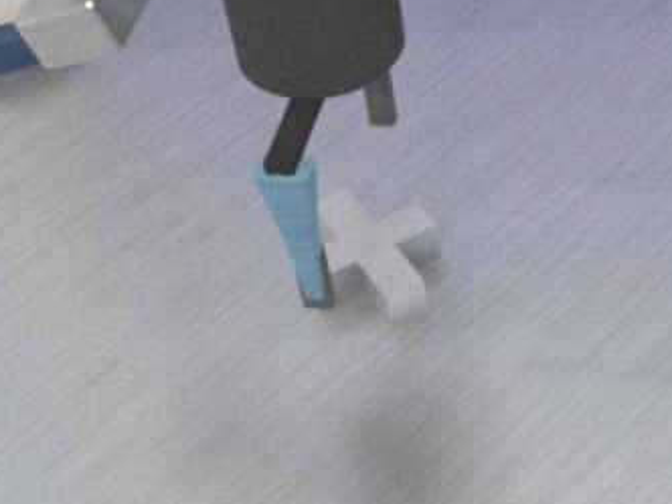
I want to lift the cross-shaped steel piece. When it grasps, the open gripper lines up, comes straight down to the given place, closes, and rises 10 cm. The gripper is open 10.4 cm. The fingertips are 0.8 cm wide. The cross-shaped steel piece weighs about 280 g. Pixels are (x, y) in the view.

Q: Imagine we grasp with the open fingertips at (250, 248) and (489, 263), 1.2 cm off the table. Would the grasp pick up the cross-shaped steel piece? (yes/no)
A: yes
